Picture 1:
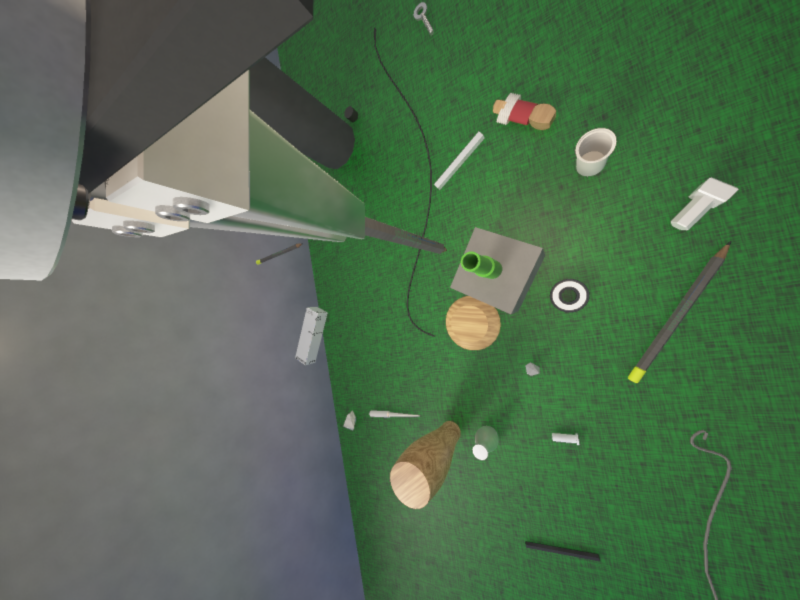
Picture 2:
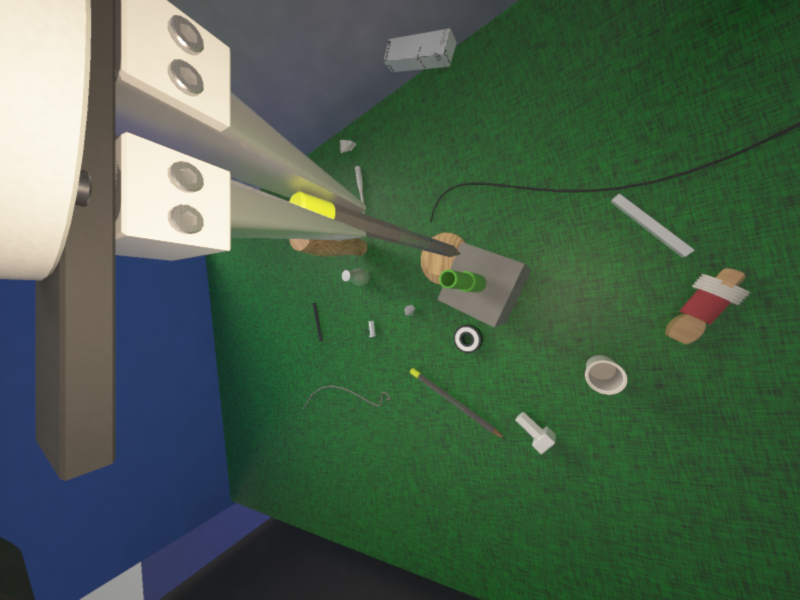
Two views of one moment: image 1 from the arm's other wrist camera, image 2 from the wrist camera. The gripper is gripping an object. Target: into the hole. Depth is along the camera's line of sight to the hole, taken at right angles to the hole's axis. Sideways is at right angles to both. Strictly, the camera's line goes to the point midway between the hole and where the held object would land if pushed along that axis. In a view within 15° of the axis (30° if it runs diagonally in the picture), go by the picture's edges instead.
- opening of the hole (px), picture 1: (470, 261)
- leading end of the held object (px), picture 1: (446, 250)
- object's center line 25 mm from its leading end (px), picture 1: (434, 246)
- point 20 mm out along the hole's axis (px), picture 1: (462, 258)
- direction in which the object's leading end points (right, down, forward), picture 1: [0.49, -0.06, 0.87]
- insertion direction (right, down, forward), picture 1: [0.51, -0.02, 0.86]
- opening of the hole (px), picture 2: (447, 278)
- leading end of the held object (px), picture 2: (460, 254)
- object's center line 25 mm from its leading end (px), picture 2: (446, 250)
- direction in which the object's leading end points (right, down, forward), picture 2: [0.56, -0.03, 0.83]
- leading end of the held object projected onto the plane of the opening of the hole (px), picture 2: (460, 254)
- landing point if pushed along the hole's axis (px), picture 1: (446, 250)
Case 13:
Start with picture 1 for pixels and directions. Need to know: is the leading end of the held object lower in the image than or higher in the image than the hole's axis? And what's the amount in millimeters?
2 mm higher
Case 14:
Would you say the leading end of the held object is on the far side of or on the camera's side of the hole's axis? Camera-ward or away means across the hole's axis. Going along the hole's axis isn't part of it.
far side
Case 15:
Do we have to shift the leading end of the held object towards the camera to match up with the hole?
yes
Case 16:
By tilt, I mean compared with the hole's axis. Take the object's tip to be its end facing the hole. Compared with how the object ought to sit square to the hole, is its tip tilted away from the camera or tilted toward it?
Away from the camera
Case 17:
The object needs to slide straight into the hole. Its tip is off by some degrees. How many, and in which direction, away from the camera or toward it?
2 degrees, away from the camera.
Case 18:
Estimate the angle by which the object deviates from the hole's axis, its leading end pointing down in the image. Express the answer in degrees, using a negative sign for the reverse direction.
-2
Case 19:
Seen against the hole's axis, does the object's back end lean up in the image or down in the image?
down
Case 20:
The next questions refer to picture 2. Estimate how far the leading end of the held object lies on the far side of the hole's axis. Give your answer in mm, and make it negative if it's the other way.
-4
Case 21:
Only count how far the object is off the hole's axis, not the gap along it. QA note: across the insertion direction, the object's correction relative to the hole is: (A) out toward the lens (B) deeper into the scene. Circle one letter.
B
